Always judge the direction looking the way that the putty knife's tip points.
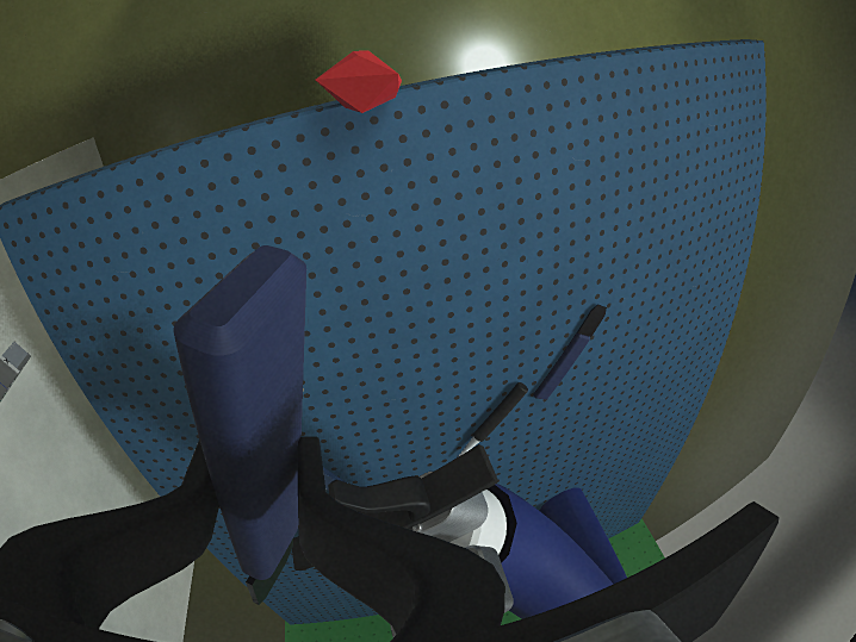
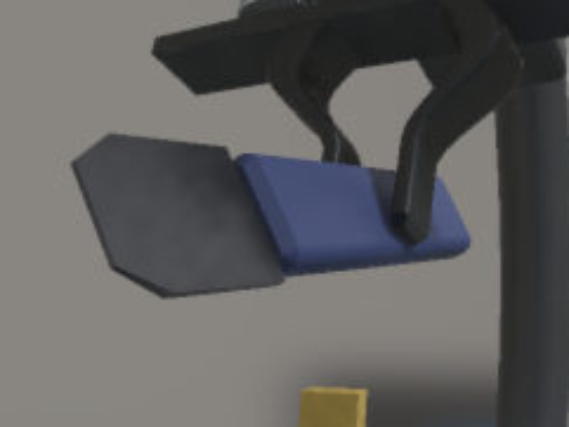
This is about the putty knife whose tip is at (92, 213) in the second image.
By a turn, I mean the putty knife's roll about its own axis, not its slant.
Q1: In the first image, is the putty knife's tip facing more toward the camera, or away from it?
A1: away
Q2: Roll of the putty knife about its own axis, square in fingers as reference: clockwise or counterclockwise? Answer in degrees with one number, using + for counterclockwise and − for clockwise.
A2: -25
